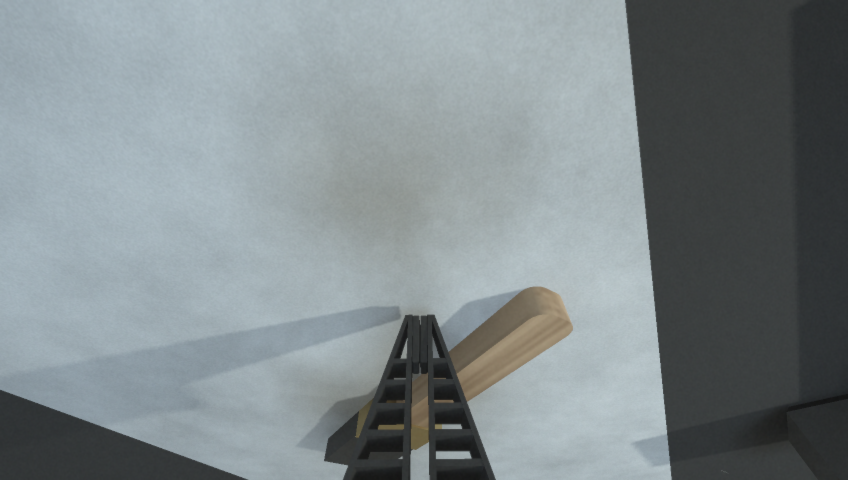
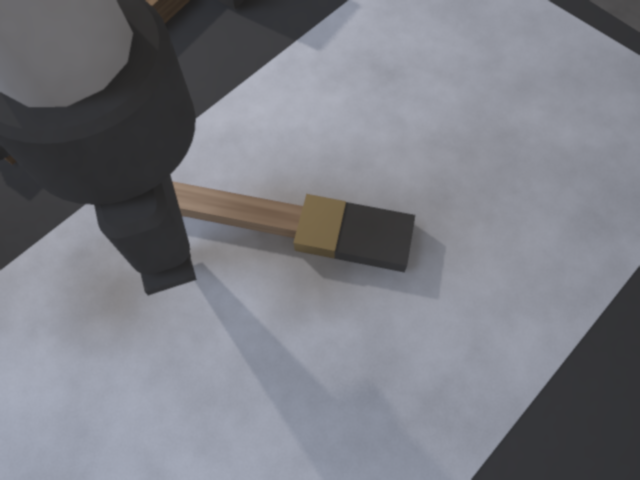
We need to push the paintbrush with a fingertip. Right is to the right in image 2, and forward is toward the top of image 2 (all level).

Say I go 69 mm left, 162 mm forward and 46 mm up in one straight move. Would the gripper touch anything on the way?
No.
